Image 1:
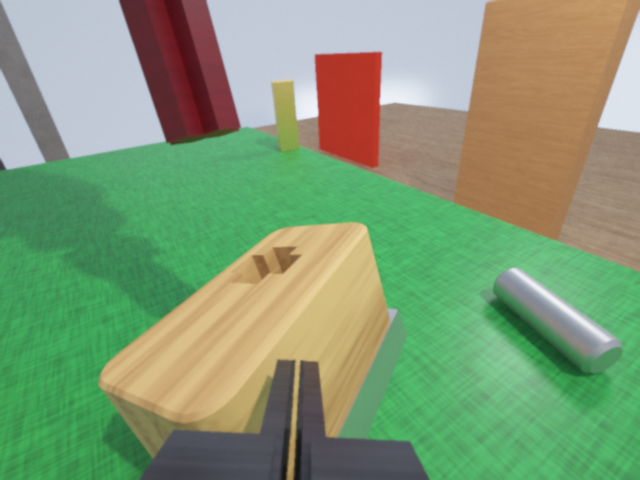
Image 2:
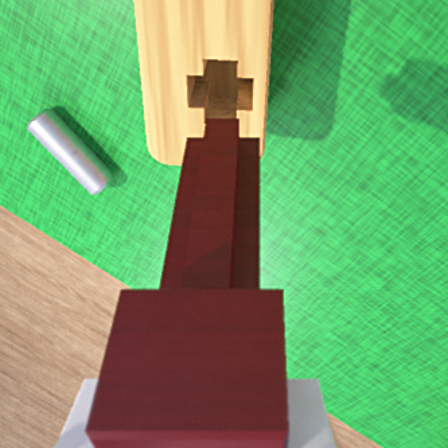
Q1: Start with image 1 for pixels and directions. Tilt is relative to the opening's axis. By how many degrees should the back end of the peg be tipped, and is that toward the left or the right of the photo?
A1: 5.7°, toward the left.
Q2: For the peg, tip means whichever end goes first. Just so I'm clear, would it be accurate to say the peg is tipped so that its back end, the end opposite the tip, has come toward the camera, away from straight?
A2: No
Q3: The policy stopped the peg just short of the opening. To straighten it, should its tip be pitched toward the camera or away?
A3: Its tip should be pitched away from the camera.
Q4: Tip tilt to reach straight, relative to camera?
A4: 5.5° away from the camera.
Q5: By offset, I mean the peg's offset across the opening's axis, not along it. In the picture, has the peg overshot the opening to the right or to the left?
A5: It has overshot to the left.
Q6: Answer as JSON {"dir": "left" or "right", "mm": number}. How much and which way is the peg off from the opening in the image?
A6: {"dir": "left", "mm": 3.0}
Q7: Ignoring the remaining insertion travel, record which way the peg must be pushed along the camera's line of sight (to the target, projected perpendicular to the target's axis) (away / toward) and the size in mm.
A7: Toward, 3.5 mm
